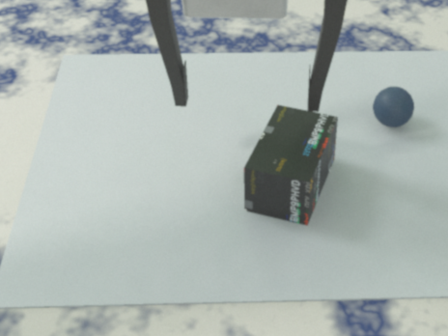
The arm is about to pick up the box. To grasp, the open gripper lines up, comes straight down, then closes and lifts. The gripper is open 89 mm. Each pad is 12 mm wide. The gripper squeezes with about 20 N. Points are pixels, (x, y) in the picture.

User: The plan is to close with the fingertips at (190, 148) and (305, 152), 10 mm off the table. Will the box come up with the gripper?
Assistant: No.
